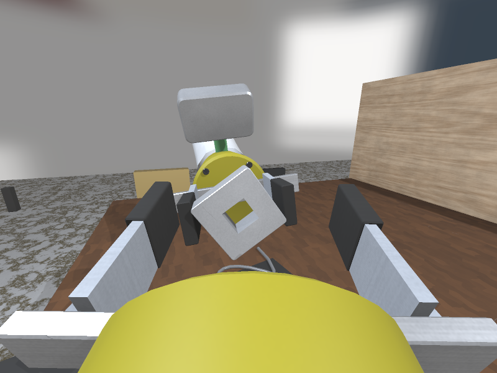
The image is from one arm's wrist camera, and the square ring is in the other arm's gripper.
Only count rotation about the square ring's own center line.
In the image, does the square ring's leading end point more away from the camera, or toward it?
Toward

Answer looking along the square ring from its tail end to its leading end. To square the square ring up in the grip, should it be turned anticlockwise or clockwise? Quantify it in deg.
28° anticlockwise
